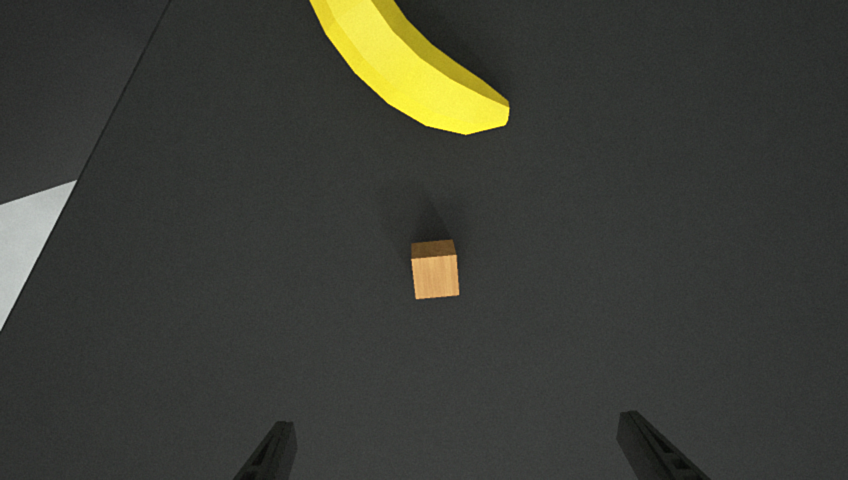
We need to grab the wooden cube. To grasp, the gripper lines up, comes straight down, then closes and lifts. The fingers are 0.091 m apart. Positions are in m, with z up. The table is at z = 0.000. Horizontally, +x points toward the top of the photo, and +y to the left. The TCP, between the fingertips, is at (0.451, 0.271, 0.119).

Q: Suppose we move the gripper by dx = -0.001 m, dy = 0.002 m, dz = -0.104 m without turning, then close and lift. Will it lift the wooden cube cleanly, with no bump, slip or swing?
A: Yes.

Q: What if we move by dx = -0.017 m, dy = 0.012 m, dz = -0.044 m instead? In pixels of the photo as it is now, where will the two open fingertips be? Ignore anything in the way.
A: (295, 383) and (532, 376)
